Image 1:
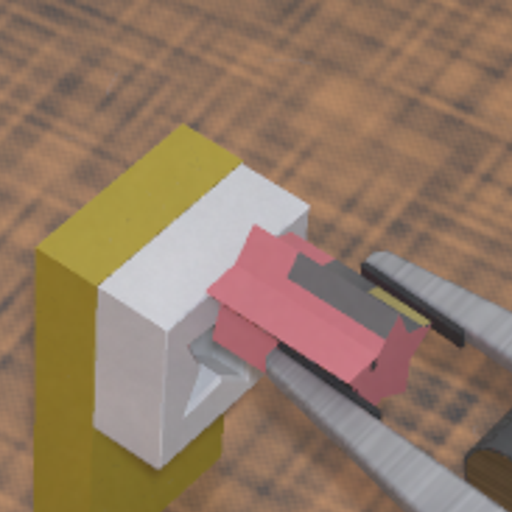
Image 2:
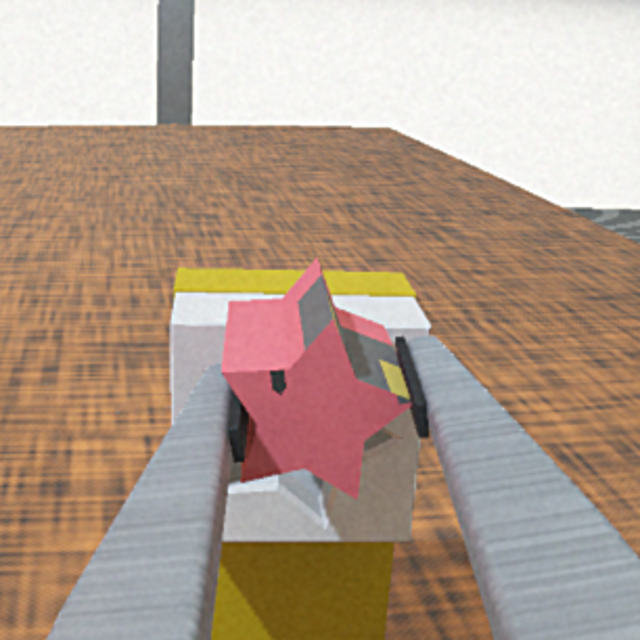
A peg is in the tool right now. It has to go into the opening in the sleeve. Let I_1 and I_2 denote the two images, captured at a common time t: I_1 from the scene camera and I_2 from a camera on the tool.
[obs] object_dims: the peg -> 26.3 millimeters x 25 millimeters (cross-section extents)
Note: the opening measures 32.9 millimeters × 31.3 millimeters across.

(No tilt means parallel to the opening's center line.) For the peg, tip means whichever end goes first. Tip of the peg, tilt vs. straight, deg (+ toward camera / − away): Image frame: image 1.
-2°
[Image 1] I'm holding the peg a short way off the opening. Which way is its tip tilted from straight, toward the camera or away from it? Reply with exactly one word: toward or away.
away
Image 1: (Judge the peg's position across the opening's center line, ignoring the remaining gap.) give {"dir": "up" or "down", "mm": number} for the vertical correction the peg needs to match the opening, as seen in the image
{"dir": "down", "mm": 11.5}
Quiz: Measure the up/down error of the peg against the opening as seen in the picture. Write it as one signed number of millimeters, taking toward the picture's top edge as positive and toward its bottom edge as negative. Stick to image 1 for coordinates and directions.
+11.5 mm
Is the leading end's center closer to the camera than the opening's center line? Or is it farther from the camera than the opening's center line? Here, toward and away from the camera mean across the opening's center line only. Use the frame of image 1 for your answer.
closer
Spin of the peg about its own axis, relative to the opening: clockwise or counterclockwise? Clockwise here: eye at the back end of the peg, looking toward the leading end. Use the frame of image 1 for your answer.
counterclockwise
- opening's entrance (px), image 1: [234, 339]
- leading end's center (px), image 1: [245, 277]
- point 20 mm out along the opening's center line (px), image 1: [312, 389]
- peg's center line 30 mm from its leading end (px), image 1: [364, 353]
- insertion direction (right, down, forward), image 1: [-0.74, -0.54, 0.42]
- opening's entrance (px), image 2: [297, 439]
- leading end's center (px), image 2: [302, 337]
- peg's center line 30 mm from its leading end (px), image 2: [312, 401]
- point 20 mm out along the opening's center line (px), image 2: [305, 492]
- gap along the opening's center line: 0.0017 m
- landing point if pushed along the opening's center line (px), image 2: [301, 334]
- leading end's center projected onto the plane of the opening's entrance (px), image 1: [239, 273]
